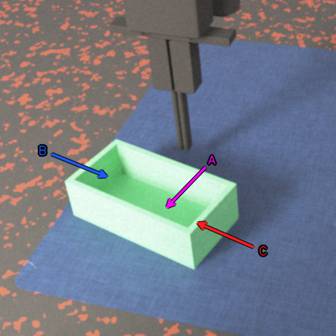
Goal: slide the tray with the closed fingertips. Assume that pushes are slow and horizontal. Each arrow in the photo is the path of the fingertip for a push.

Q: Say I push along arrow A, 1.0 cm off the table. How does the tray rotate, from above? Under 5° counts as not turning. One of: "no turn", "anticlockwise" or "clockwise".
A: clockwise
